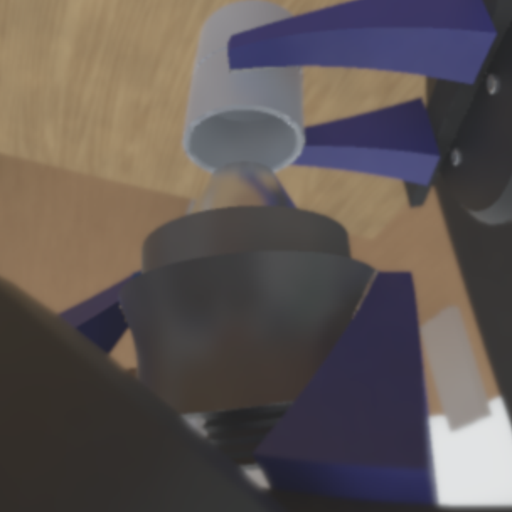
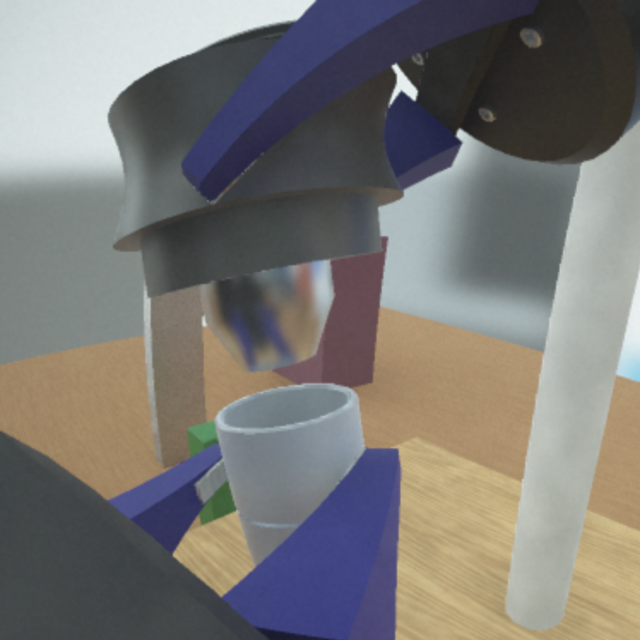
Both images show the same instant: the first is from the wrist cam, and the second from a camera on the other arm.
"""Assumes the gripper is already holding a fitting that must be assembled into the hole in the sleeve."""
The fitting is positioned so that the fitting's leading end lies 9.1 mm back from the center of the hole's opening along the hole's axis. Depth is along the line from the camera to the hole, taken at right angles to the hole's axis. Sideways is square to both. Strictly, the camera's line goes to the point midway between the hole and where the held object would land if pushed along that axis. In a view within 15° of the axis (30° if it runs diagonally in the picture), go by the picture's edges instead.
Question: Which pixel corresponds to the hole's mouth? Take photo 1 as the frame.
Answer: [243, 146]
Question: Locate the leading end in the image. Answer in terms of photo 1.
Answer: [242, 178]
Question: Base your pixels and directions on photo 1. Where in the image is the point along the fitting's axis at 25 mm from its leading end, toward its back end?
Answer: [248, 281]
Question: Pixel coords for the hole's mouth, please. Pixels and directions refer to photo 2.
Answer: [285, 404]
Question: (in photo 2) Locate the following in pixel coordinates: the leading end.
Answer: [279, 360]
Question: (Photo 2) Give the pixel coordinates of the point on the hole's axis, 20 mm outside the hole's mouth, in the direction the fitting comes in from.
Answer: [273, 306]
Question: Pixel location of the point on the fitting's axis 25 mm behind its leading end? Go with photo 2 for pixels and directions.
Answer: [260, 235]
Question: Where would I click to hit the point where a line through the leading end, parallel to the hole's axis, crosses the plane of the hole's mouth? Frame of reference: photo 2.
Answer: [285, 404]
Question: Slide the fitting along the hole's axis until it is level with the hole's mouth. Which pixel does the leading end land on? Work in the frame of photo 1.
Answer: [243, 146]
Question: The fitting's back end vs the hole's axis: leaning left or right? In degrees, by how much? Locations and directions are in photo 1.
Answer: 2 degrees right
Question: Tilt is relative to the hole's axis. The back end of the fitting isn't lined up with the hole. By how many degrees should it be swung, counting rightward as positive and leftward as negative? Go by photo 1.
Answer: -2°
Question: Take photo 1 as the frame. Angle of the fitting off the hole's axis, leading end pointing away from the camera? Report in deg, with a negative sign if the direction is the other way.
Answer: -4
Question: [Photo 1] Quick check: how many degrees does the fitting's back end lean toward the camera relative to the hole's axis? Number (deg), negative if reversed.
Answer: -4
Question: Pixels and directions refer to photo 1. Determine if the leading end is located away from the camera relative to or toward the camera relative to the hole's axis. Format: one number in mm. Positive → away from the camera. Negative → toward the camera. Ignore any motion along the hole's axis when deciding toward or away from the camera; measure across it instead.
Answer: 0.0
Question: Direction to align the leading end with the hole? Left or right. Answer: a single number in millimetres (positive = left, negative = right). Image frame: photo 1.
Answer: 0.0
